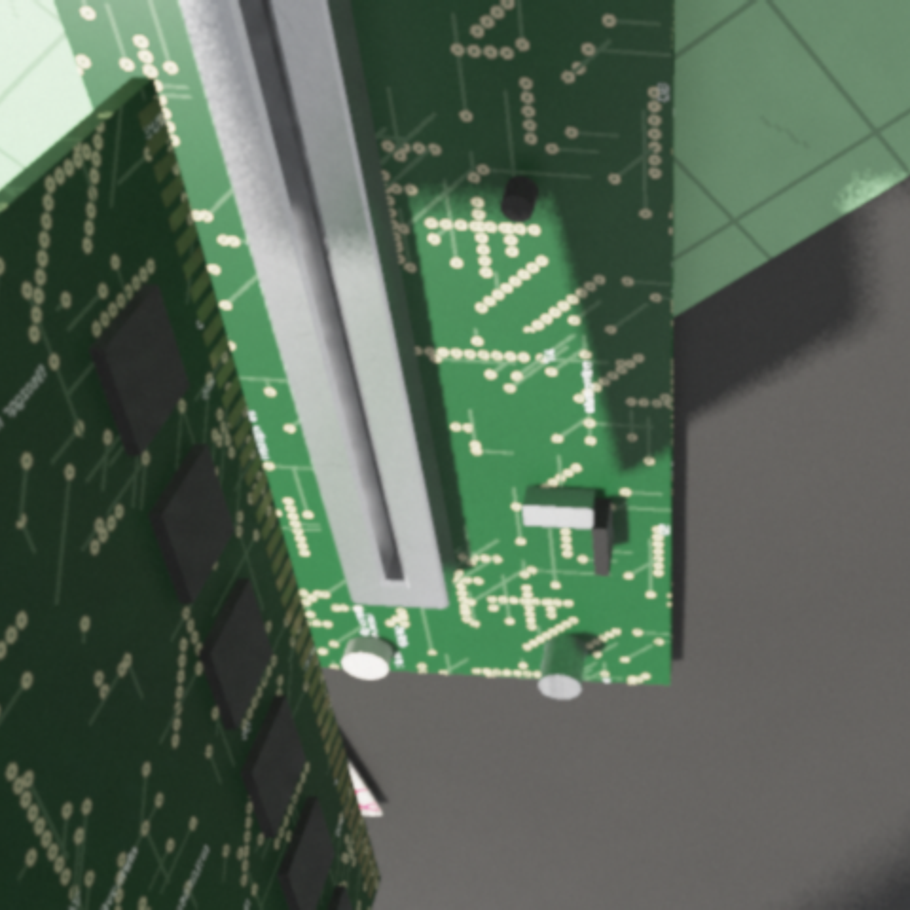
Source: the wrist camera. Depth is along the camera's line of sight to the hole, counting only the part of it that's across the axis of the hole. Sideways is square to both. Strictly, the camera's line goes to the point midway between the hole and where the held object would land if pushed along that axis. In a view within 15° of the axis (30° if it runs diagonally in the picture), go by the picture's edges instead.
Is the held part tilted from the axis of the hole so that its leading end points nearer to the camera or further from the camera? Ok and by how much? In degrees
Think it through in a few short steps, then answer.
If it were straight, the held part would be seen about 55° from end-on
It's seen about 45° from end-on
Its tail end leans 55 - 45 = 10° nearer to the camera, so its leading end points further from the camera
Answer: further, 10 degrees
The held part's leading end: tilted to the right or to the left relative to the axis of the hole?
right
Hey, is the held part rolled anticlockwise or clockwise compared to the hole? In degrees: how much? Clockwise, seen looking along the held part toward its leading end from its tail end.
anticlockwise, 4 degrees
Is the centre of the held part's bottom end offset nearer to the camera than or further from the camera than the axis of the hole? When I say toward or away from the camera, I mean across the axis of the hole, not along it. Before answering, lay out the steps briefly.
Leading end at (285, 566), hole at (334, 340)
Gap along the axis ≈ 40.7 mm
Pushed straight in, it lands at (385, 289)
Its miss has a component of 65.9 px nearer to the camera
Scale that way ≈ 6.1 px/mm
Offset = 65.9 / 6.1 = 10.8 mm
Answer: nearer
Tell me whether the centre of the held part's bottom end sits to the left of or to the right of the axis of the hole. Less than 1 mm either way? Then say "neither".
right
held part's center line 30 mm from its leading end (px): (157, 829)
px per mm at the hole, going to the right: 8.9
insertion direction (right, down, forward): [0.02, -0.73, 0.69]
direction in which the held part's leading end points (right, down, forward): [0.01, -0.59, 0.81]
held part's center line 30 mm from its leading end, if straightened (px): (176, 869)
